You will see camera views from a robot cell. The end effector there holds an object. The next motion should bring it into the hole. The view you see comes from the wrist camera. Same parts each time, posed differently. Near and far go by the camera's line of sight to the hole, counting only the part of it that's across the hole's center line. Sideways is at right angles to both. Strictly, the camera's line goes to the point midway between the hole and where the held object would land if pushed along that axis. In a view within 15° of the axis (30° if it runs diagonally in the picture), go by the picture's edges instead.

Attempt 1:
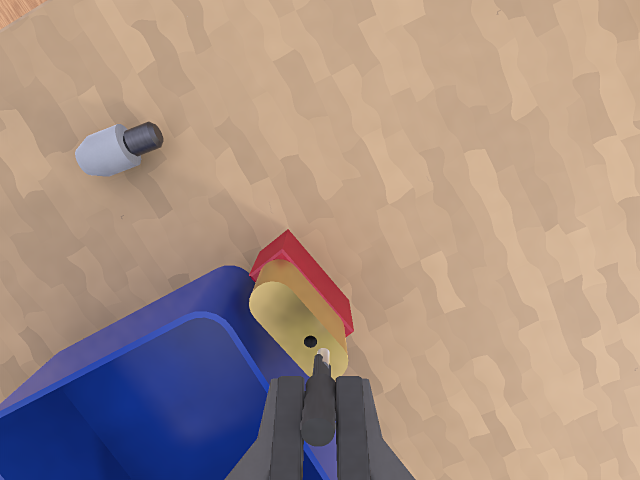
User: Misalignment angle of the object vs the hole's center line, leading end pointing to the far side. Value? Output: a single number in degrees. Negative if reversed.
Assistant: 0

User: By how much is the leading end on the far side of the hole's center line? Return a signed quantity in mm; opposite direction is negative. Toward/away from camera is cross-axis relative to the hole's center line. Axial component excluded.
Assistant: -0.2

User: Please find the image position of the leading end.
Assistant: (323, 353)

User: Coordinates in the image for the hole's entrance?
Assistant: (310, 341)

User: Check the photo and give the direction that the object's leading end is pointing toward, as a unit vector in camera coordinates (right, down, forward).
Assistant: [0.04, -0.25, 0.97]

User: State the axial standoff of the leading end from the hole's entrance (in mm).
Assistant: 8.4 mm

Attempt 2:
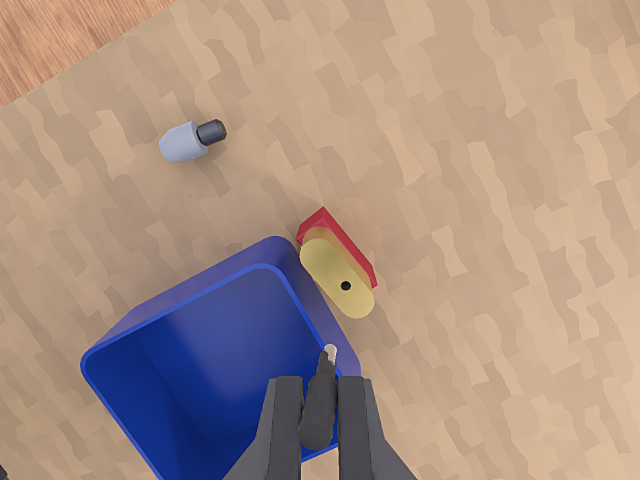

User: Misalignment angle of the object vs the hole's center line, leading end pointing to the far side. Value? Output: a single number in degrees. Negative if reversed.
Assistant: -4

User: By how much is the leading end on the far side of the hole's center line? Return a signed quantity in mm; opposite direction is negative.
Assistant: +0.1

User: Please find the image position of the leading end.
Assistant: (330, 349)

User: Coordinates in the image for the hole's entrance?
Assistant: (345, 285)

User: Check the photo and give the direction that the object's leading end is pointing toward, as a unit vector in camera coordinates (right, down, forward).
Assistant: [0.12, -0.32, 0.94]

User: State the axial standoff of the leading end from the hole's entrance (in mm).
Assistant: 60.2 mm

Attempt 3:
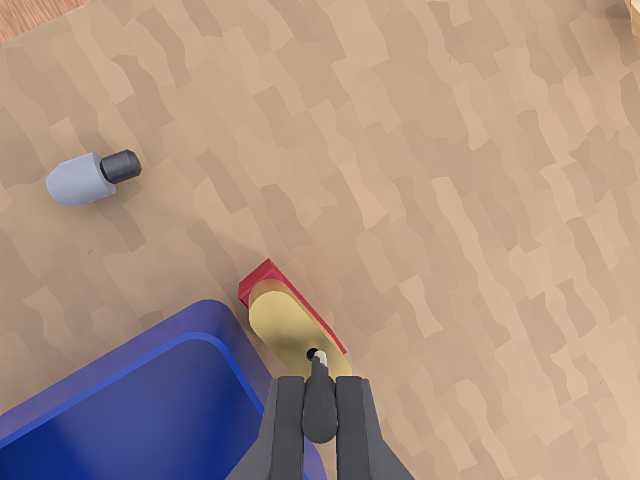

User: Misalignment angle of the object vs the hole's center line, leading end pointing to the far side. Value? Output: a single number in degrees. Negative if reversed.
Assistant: -3

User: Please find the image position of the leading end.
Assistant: (319, 356)

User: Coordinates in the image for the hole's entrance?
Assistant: (313, 354)

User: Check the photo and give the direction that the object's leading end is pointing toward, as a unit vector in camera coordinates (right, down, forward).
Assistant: [0.00, -0.20, 0.98]

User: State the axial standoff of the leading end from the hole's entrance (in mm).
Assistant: 2.2 mm

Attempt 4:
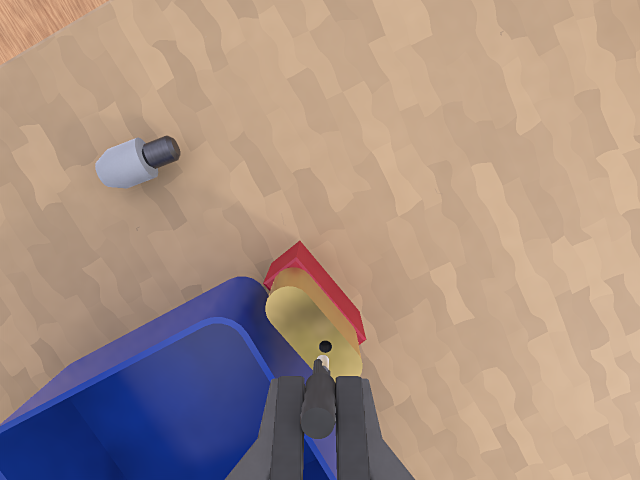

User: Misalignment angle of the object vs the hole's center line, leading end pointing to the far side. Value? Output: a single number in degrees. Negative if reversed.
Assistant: +4

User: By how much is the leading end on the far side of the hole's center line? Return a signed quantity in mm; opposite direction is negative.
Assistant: +0.3

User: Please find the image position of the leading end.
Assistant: (322, 360)

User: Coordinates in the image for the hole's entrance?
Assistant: (325, 346)

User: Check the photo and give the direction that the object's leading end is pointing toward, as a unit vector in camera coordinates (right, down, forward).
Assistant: [0.04, -0.13, 0.99]

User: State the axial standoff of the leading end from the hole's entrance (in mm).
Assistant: 10.1 mm

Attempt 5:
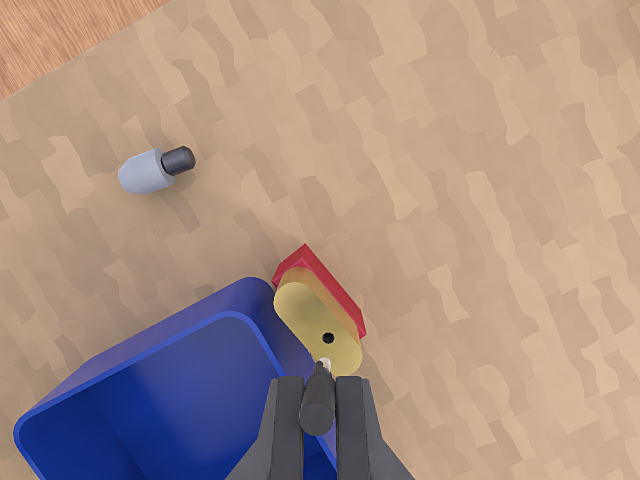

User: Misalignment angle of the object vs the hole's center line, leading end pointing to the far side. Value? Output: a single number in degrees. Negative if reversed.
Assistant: +6

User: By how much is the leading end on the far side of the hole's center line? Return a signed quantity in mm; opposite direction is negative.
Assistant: -1.1

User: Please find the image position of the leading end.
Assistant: (324, 363)

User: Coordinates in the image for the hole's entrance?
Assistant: (328, 338)

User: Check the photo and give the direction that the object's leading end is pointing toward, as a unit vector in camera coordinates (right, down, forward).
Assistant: [0.06, -0.08, 0.99]

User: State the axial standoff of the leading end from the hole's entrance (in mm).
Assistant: 24.6 mm

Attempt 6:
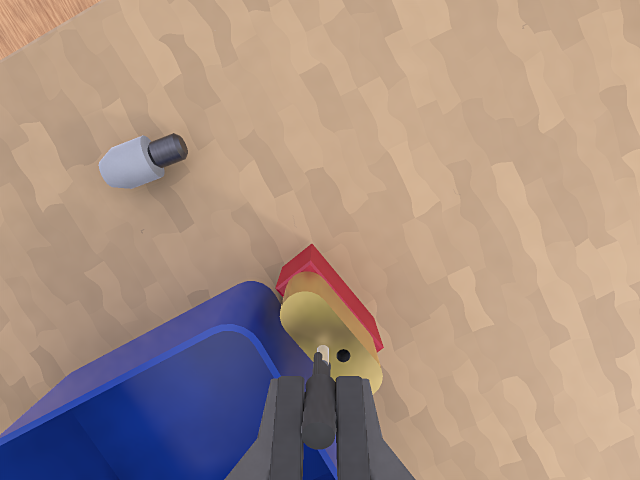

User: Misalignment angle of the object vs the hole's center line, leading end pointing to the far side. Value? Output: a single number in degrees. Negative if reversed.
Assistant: -7

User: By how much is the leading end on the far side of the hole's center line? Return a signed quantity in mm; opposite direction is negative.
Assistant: -2.6

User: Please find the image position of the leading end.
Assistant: (322, 350)

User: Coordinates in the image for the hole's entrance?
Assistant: (343, 355)

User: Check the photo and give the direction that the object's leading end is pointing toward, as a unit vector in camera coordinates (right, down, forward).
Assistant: [0.04, -0.30, 0.95]

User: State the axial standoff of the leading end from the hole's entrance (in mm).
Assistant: 0.4 mm

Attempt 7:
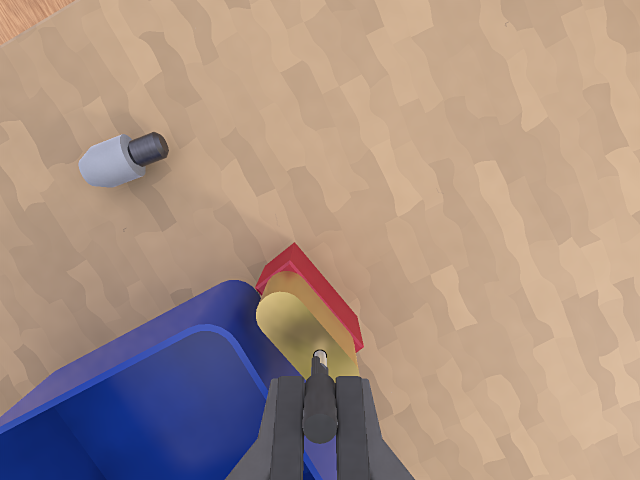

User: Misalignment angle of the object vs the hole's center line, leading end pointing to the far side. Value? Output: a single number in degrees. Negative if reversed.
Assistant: 0

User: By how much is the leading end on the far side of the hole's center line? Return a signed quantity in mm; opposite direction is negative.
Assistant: 0.0

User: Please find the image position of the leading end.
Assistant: (319, 356)

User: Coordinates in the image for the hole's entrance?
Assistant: (319, 355)

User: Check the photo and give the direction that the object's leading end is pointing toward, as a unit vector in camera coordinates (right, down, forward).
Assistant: [0.00, -0.20, 0.98]

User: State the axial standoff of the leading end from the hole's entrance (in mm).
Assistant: 0.1 mm

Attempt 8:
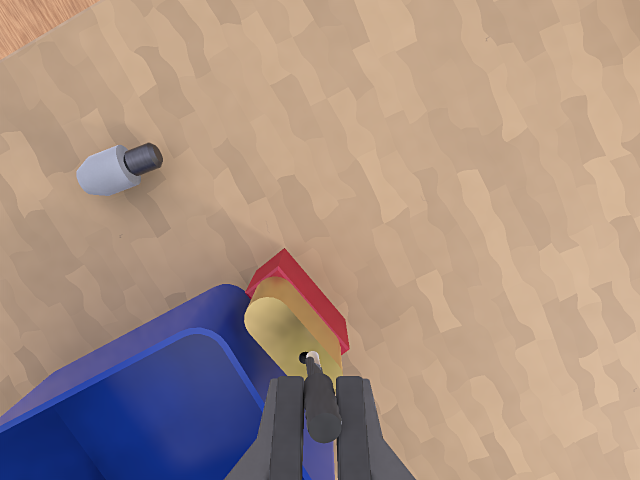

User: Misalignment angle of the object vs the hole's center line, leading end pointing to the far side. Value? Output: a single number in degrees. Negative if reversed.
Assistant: +1

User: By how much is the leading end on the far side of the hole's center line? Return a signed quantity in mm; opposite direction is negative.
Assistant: -4.3

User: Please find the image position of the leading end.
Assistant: (312, 356)

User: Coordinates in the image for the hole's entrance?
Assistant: (305, 357)

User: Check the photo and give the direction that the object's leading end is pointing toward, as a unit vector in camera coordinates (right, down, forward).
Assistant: [-0.09, -0.19, 0.98]

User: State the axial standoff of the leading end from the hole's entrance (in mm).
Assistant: 7.5 mm
